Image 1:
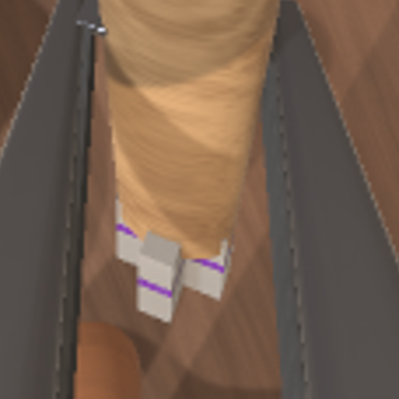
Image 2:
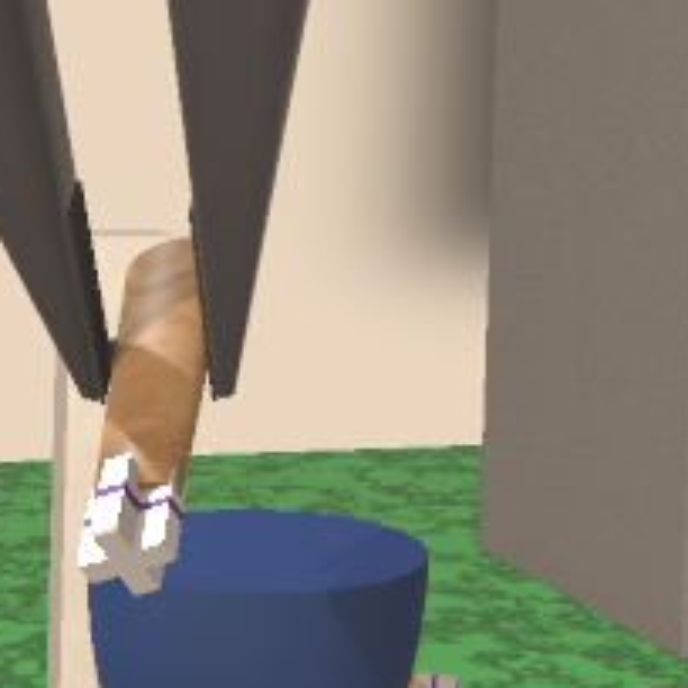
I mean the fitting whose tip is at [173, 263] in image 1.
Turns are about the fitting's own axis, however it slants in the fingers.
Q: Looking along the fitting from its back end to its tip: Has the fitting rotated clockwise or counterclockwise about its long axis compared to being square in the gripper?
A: Clockwise

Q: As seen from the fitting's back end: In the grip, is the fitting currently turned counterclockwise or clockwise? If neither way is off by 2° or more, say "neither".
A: Clockwise
